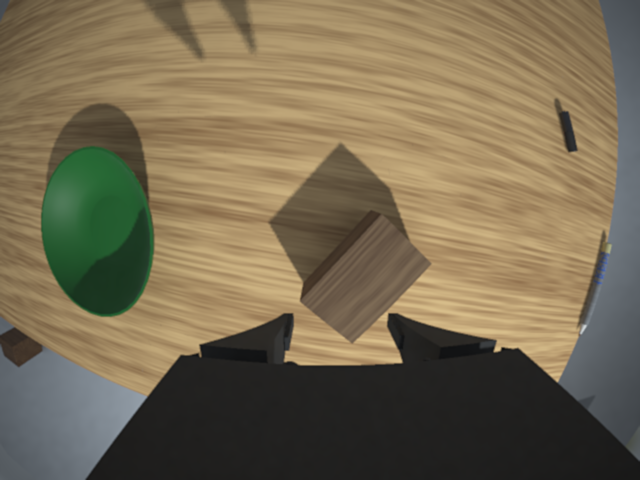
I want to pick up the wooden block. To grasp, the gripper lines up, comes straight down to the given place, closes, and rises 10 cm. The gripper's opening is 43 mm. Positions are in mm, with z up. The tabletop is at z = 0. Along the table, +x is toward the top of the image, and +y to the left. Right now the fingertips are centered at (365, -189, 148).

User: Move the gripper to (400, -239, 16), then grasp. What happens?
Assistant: A finger hits the wooden block on the way in.

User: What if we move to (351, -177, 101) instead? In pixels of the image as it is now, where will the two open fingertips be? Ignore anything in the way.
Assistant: (280, 306) and (349, 307)

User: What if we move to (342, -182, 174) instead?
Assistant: (273, 393) and (377, 394)

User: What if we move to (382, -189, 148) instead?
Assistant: (292, 283) and (389, 283)

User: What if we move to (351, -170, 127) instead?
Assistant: (263, 325) and (342, 327)

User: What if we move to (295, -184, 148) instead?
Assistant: (288, 426) and (364, 426)

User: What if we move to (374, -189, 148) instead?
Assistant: (293, 300) and (388, 300)

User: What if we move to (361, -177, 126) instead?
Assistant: (274, 309) and (355, 310)

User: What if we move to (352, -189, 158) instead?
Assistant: (292, 354) and (389, 354)
